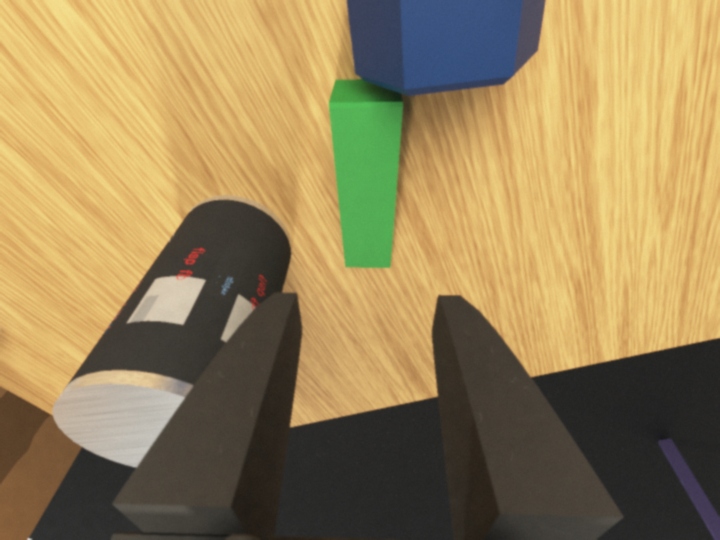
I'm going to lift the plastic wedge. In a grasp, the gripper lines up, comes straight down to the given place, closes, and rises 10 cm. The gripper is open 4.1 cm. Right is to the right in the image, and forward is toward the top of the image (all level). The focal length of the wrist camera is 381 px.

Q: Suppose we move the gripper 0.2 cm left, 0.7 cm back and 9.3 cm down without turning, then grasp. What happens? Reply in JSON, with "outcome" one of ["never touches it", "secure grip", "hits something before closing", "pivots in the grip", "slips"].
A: {"outcome": "secure grip"}

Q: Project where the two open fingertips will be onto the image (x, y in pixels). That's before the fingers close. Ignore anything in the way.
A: (324, 188) and (405, 189)

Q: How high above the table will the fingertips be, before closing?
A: 1.6 cm
